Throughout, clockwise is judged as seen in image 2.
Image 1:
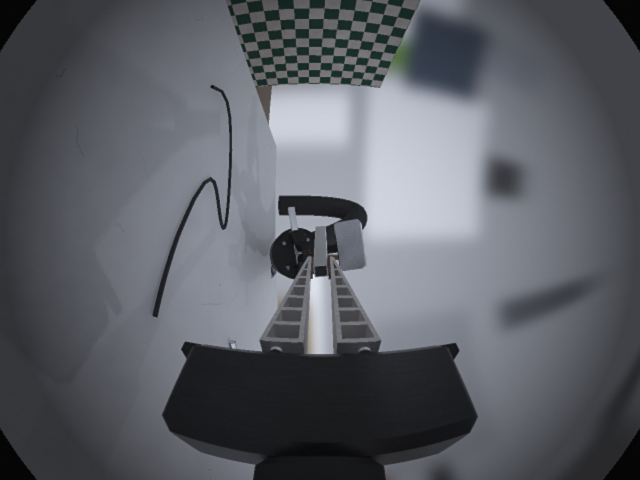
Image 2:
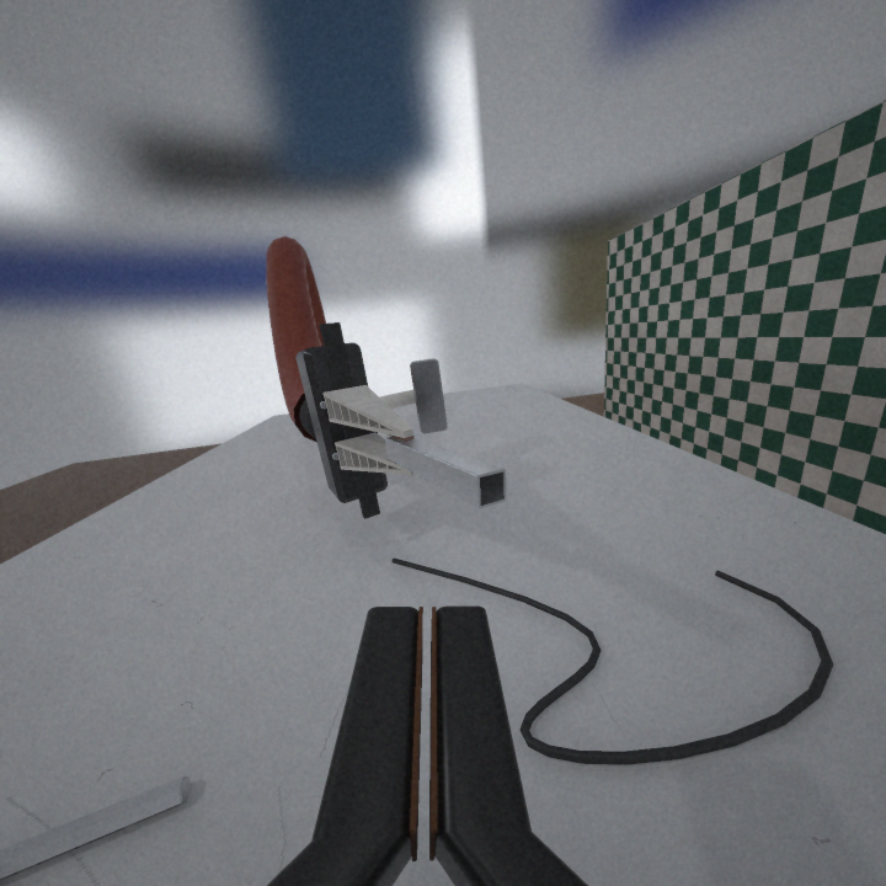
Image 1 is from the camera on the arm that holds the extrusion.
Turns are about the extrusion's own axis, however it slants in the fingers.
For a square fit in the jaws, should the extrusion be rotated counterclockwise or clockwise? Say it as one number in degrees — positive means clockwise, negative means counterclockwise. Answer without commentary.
-6
